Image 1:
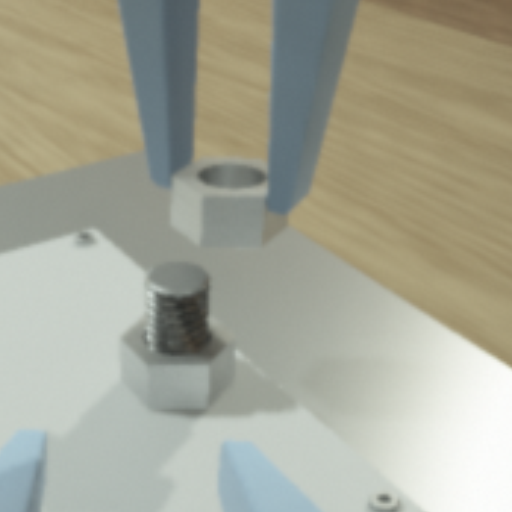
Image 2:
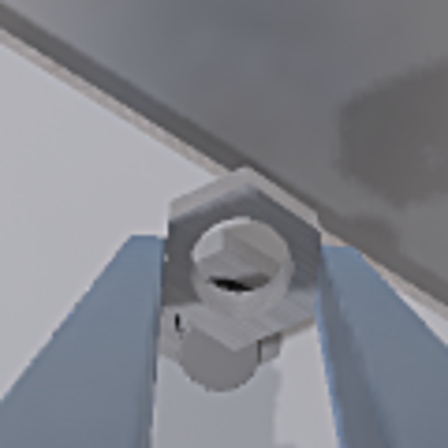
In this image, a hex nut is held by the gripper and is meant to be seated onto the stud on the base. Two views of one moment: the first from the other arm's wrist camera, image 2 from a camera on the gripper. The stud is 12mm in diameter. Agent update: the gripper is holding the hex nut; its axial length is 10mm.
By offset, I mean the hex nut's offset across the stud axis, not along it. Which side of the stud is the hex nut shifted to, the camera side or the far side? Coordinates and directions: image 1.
The far side, 14.4 mm.
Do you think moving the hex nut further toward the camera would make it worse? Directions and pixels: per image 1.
No
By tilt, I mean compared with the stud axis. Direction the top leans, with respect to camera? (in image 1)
Away from the camera.
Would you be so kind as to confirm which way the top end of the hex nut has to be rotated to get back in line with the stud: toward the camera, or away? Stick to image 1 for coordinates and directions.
Toward
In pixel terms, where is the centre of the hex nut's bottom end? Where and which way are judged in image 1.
(229, 227)
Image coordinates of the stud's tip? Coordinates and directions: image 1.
(177, 276)
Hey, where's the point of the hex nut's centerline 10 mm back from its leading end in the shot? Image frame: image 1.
(231, 177)
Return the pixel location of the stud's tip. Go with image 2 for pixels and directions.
(219, 354)
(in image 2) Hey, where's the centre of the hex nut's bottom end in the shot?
(239, 246)
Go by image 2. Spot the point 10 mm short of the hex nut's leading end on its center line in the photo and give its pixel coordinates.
(241, 267)
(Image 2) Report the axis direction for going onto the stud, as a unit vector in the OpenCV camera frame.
[-0.01, -0.29, 0.96]
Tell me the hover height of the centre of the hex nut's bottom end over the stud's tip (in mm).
2.6
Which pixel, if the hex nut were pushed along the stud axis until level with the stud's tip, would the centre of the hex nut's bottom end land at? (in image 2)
(239, 239)
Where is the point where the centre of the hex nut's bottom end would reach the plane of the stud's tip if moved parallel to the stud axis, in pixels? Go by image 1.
(228, 239)
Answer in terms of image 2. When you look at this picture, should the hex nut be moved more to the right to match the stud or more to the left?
left
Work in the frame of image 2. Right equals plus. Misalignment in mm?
3.4 mm
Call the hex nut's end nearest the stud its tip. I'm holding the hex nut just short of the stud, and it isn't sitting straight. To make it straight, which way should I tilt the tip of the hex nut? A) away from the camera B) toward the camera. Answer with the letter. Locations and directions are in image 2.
B
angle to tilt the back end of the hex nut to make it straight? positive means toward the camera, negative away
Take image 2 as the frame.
-3°
